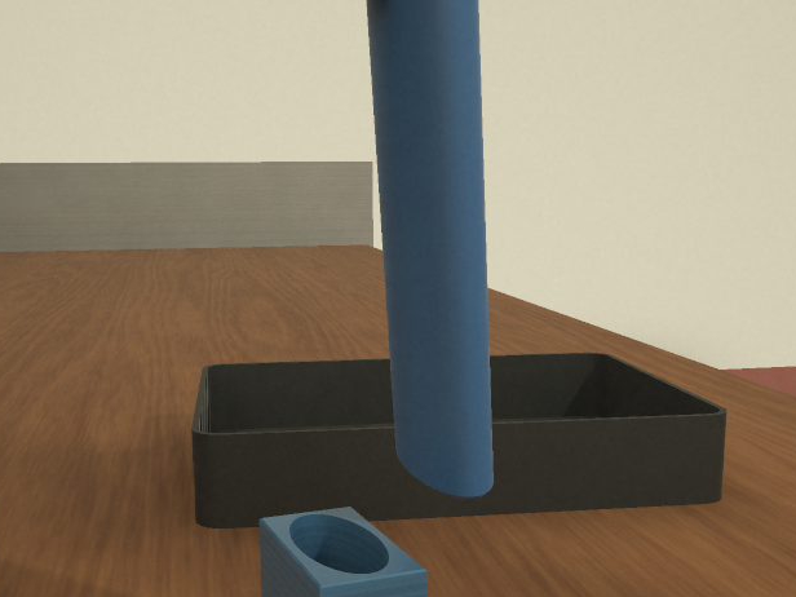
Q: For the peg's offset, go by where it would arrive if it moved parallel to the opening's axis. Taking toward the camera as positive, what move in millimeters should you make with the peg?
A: 16.1 mm
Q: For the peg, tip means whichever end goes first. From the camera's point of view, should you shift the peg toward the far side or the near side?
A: The near side
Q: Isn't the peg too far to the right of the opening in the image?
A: Yes
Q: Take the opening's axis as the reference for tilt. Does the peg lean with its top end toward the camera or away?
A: toward
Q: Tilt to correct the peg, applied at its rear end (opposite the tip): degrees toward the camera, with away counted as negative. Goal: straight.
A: -9°
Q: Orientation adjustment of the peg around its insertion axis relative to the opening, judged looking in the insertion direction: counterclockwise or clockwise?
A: counterclockwise
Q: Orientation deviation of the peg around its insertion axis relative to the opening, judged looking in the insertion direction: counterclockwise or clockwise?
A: clockwise
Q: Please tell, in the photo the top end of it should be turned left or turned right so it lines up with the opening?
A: right
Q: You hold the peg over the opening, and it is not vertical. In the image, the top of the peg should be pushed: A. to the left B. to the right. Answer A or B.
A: B
